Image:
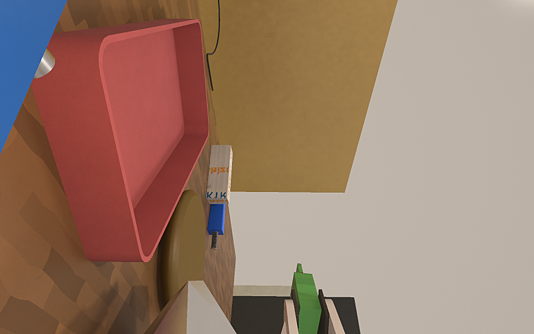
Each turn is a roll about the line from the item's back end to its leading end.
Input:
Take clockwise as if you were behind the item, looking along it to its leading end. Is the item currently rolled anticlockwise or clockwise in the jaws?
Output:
Clockwise

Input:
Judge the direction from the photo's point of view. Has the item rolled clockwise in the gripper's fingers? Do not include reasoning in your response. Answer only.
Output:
Yes
